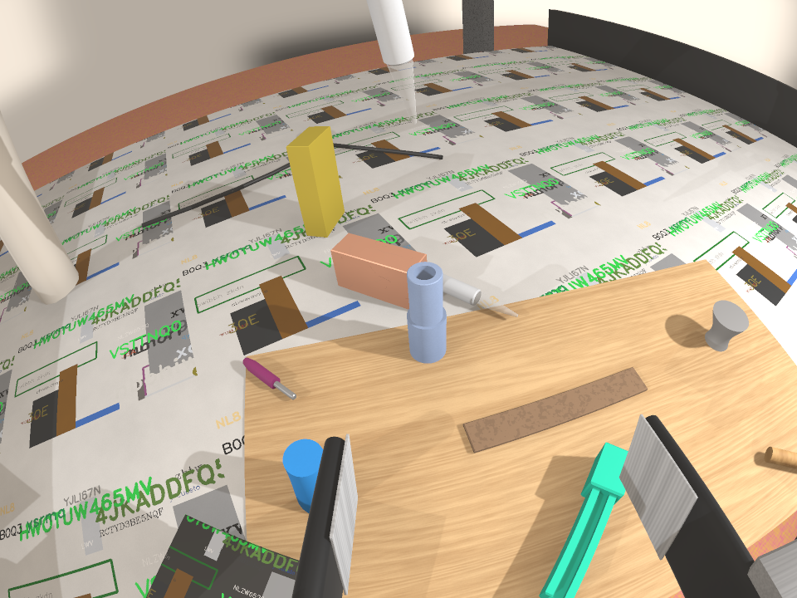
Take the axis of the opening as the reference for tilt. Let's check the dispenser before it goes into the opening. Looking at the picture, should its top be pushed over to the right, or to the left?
Right
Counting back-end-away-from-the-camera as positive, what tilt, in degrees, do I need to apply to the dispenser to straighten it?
13.0 degrees
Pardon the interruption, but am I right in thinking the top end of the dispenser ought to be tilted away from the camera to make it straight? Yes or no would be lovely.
Yes
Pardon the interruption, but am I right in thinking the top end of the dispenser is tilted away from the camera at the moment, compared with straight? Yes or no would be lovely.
No
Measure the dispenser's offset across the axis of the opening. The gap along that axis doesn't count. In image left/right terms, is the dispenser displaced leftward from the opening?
Yes
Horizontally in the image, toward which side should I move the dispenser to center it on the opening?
The right.
